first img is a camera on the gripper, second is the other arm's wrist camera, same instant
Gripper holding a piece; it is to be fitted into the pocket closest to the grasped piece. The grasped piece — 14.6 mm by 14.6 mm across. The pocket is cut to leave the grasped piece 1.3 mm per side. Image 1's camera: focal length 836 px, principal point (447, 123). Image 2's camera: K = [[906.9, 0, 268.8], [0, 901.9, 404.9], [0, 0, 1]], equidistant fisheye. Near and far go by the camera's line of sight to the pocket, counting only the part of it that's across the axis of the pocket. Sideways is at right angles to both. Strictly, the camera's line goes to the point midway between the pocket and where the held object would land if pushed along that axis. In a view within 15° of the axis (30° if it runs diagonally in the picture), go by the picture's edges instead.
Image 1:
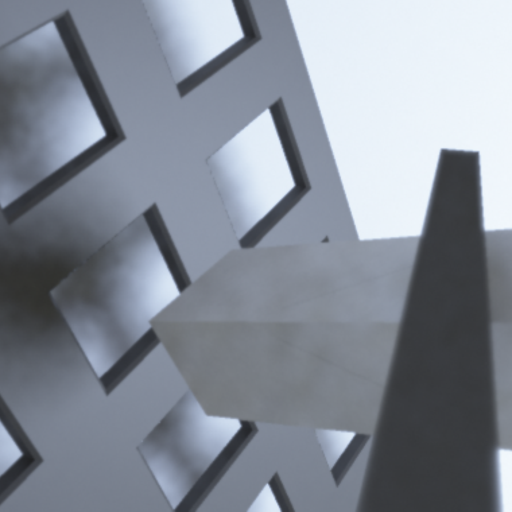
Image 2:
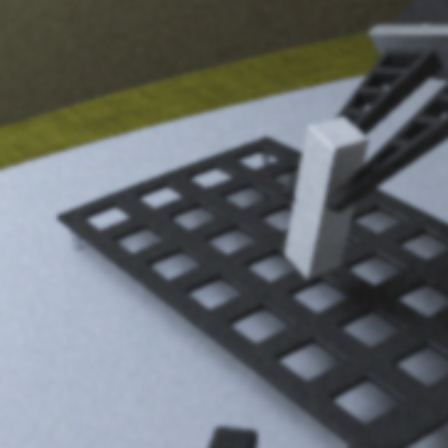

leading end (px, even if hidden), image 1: (216, 330)
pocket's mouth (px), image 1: (131, 297)
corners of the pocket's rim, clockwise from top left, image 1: (53, 292), (153, 207), (196, 301), (108, 390)
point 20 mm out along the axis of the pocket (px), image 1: (245, 329)
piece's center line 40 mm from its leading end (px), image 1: (466, 334)
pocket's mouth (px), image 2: (320, 292)
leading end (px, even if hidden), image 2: (311, 261)
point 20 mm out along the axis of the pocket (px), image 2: (319, 247)
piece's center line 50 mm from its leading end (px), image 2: (334, 155)
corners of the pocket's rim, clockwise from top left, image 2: (288, 291), (322, 275), (352, 293), (317, 310)
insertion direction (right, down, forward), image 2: [0.05, 0.76, 0.65]
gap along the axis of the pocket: 13.0 mm
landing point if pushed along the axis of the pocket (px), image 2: (312, 290)
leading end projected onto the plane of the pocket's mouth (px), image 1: (145, 309)

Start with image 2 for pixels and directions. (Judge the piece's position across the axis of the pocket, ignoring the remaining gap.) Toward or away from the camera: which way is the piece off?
Away from the camera

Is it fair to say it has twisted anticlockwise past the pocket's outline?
No

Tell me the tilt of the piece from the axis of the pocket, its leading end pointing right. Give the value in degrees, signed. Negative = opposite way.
-10.0

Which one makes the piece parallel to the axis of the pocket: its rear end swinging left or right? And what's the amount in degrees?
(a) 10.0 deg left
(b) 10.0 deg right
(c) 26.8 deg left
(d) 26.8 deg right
a

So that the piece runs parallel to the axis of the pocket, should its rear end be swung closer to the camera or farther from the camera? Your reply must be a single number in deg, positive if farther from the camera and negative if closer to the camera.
12.3

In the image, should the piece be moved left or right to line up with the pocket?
Right

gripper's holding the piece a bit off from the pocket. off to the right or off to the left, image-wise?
to the left

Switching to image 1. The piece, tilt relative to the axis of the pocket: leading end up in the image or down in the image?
down

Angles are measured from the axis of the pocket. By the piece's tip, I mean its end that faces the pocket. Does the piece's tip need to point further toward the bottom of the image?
No
